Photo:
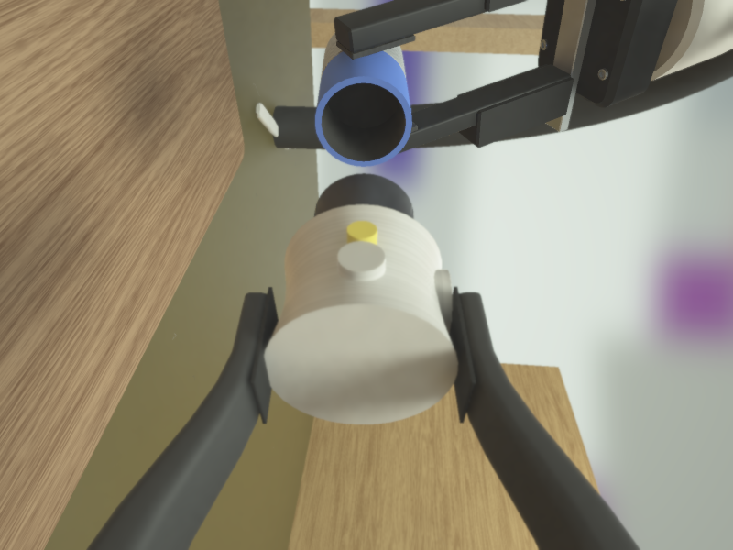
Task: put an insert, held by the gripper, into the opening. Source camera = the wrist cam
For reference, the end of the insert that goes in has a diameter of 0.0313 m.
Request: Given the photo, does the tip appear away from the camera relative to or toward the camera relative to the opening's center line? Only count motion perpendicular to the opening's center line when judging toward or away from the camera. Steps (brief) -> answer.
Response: Tip at (364, 214), opening at (363, 124)
Gap along the axis ≈ 45.5 mm
Pushed straight in, it lands at (363, 141)
Its miss has a component of 17.2 px away from the camera
Scale that way ≈ 2.41 px/mm
Offset = 17.2 / 2.41 = 7.1 mm
Answer: Away

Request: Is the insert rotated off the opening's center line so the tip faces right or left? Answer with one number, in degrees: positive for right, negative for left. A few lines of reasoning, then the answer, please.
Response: Tip at (364, 214)
50 mm back along its center line: (361, 332)
If it were straight, that would be at (364, 339)
The difference has a component of 3.3 px left
At about 4.09 px/mm, that's 3.3 / 4.09 = 0.8 mm
Its back end leans asin(0.8 / 50) = 1° that way, so its tip points right
Answer: 1

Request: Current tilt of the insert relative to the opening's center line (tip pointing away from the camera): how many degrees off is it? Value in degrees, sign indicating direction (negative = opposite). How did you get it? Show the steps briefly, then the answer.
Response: If it were straight, the insert would be seen about 38° from end-on
It's seen about 35° from end-on
Its back end leans 38 - 35 = 3° toward the camera, so its tip points away from the camera
Answer: 3

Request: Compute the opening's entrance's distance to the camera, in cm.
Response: 19.2 cm

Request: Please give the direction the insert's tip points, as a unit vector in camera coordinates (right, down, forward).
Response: [0.01, -0.67, 0.74]
